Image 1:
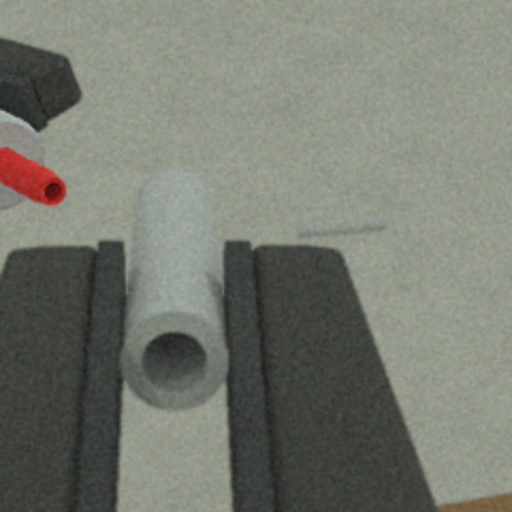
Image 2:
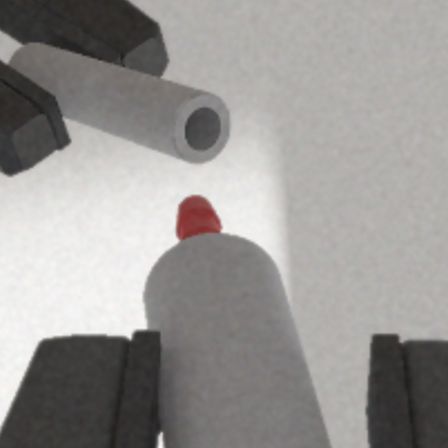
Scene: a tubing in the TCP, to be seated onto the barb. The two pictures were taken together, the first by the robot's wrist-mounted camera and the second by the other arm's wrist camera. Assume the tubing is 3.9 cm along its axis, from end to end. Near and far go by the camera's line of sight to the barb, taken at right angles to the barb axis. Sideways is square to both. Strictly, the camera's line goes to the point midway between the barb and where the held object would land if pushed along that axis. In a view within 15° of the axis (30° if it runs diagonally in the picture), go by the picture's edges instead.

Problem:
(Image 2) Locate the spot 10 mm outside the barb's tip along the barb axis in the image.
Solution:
(184, 162)

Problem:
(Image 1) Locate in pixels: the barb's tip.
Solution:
(53, 191)

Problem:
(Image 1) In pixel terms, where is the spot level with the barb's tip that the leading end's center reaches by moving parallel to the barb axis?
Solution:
(67, 155)

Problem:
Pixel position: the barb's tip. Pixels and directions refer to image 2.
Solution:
(195, 211)

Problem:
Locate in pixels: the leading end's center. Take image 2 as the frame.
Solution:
(202, 129)

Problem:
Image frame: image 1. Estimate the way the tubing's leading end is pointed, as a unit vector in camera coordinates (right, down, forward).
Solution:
[0.03, -0.35, 0.94]

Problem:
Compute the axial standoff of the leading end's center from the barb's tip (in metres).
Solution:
0.0240 m

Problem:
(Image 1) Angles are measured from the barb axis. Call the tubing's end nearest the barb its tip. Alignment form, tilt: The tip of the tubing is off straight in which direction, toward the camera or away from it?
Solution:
The tip is off straight by 26° away from the camera.

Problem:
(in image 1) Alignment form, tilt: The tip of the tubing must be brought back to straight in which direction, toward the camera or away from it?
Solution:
The tip must be brought back 26° toward the camera.

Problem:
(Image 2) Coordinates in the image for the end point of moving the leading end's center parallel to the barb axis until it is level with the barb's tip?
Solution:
(230, 238)

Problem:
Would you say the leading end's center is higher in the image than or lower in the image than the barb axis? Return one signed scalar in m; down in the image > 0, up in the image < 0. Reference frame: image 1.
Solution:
-0.0044

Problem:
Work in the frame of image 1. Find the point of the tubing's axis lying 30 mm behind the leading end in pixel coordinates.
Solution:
(174, 316)

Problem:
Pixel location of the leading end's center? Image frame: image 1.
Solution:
(174, 206)

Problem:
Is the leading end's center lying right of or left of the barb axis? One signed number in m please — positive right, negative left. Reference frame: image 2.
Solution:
+0.0026
